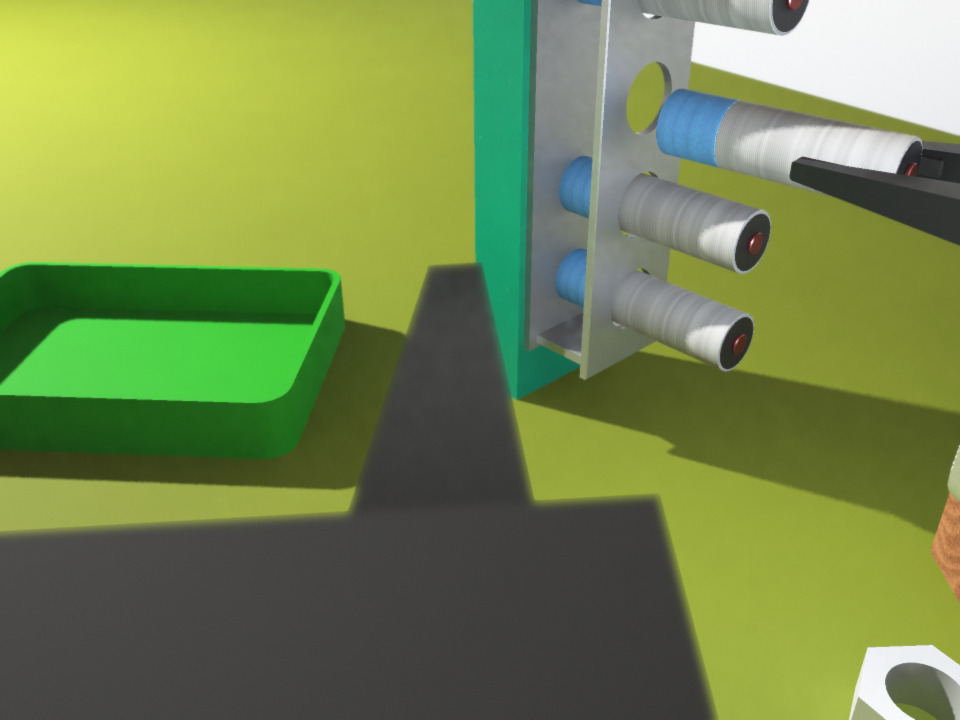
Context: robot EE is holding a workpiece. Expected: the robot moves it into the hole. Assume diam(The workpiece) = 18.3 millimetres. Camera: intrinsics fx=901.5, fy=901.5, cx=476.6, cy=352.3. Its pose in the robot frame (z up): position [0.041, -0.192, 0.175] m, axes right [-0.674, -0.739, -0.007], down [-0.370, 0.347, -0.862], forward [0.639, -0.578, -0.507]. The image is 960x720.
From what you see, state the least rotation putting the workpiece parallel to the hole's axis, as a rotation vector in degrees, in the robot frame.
[0, 1, -5]

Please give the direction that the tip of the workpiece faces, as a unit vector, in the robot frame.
[1.00, 0.09, 0.01]

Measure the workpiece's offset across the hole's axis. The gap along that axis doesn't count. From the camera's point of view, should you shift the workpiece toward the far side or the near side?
The near side

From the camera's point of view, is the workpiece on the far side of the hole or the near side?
The far side

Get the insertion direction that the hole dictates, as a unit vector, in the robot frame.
[1.00, 0.00, 0.00]

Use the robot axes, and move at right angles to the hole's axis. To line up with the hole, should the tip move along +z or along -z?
+z

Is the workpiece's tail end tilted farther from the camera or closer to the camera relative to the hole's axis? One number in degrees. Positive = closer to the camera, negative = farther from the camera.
-5

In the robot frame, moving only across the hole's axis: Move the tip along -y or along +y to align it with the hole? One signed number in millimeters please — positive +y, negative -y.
0.0

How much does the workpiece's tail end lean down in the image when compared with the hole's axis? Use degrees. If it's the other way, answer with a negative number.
-1
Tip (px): (673, 121)
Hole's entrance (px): (649, 98)
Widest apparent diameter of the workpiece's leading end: 68 px
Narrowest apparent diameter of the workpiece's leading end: 31 px
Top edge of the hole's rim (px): (659, 62)
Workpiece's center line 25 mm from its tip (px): (754, 140)
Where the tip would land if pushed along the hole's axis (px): (648, 115)
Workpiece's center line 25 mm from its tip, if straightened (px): (749, 140)
